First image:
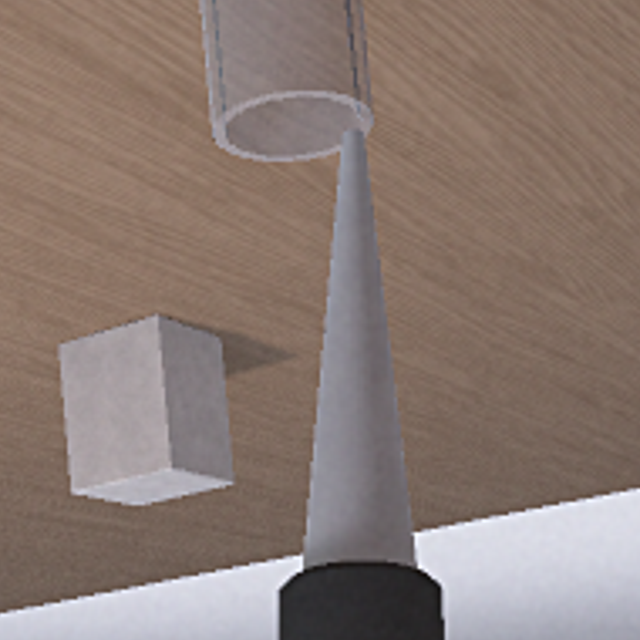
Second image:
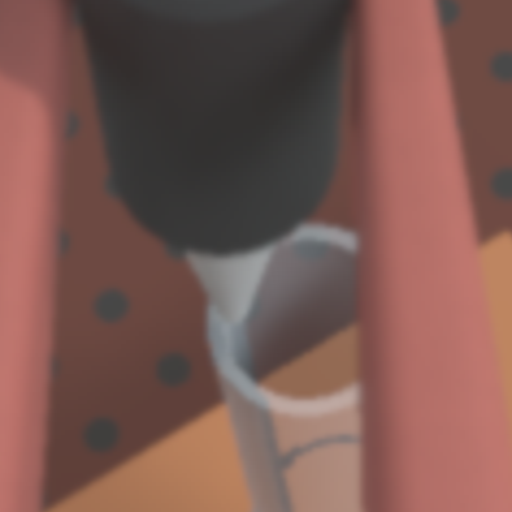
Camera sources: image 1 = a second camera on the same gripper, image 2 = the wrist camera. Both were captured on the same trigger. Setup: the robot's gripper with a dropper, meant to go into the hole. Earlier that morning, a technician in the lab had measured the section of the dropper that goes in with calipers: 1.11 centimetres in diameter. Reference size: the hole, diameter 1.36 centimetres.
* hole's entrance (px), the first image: [293, 127]
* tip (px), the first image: [353, 135]
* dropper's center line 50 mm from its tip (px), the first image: [360, 618]
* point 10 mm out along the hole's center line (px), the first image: [302, 226]
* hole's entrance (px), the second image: [307, 318]
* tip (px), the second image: [233, 310]
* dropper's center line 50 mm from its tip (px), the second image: [221, 130]
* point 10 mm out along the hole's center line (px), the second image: [298, 268]
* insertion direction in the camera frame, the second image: [0.08, 0.61, 0.79]
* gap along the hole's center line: 1.2 mm
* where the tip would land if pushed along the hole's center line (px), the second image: [234, 316]
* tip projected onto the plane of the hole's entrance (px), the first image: [352, 123]

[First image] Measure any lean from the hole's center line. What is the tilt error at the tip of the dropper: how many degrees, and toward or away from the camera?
9° away from the camera

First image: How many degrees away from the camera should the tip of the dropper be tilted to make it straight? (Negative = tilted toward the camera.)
-9°

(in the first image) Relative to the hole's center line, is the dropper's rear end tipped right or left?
left

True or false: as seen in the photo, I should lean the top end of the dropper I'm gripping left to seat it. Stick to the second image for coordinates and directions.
True

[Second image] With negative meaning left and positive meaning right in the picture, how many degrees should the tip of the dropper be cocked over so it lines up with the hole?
3°
